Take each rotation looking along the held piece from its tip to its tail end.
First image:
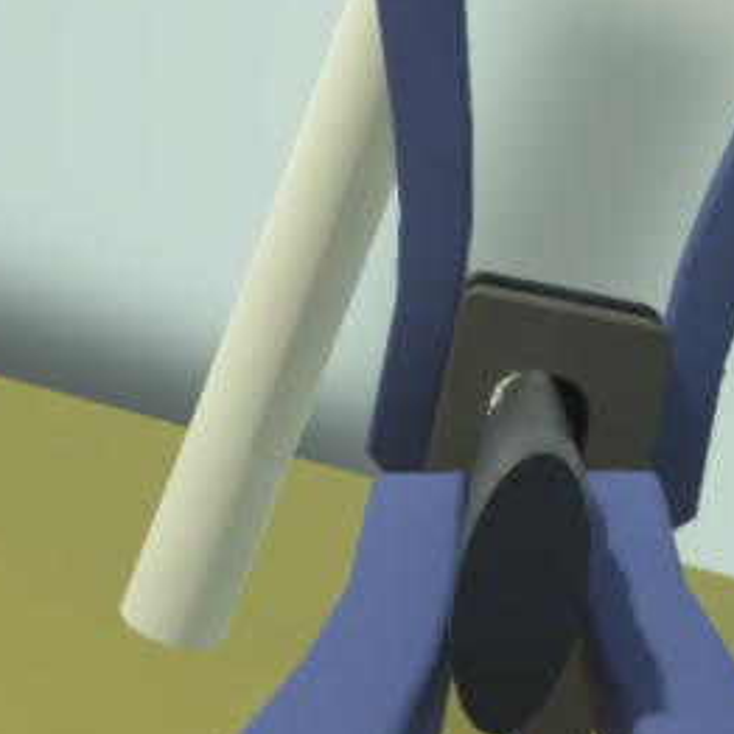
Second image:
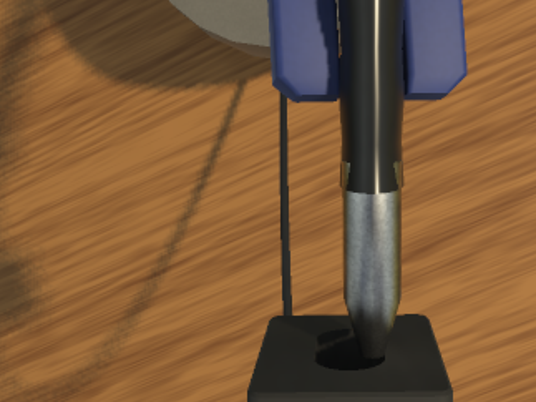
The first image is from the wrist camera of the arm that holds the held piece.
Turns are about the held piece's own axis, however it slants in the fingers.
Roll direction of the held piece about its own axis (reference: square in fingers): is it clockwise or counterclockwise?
Counterclockwise
